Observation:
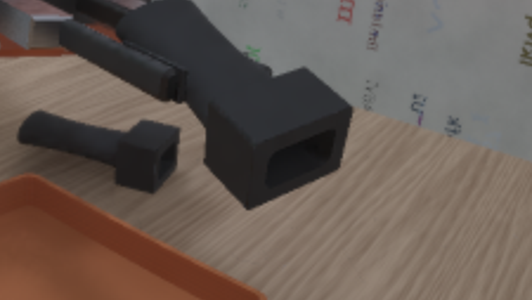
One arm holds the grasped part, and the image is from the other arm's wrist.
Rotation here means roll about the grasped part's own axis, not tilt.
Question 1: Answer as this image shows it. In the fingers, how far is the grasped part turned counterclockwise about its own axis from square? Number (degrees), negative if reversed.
17

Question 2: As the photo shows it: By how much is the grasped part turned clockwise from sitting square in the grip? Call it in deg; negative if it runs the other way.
-17

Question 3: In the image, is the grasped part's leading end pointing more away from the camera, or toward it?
Toward

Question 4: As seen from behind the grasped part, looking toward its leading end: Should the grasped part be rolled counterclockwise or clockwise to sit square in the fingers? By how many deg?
17° counterclockwise
